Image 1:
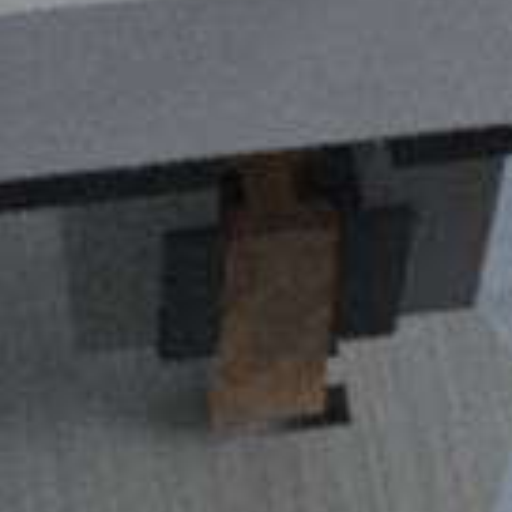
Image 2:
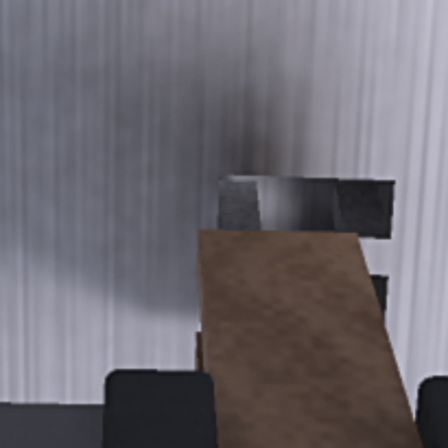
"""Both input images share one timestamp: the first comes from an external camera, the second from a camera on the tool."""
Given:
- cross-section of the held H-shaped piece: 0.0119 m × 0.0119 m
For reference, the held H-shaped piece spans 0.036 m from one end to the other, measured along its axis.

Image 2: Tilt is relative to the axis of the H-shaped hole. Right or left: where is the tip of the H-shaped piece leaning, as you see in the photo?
left
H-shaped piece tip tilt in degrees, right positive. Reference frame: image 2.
-2
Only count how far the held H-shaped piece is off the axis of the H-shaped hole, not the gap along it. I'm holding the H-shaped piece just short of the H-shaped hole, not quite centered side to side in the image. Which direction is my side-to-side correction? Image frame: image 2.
Rightward.
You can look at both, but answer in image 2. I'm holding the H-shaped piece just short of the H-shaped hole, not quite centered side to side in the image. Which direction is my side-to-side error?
Leftward.
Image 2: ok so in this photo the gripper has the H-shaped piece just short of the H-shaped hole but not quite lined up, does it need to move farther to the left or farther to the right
farther to the right
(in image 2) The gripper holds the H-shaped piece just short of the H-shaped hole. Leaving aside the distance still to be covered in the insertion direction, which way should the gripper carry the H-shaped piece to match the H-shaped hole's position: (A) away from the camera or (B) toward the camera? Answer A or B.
B
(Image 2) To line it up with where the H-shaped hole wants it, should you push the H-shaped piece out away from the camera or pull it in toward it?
Pull in
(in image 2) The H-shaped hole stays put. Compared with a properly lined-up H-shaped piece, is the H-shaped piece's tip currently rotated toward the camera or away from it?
The tip is rotated 4° away from the camera.
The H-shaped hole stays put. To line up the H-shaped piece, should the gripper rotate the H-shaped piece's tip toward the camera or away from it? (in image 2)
Rotate the tip 4° toward the camera.
